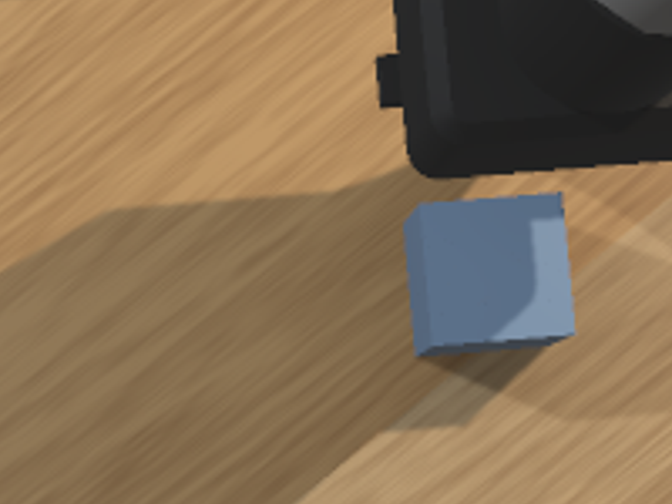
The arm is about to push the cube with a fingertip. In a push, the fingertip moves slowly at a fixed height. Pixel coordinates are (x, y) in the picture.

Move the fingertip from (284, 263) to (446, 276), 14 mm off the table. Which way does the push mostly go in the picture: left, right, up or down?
right

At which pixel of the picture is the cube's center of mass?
(486, 277)

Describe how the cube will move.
It slides along with almost no turn.
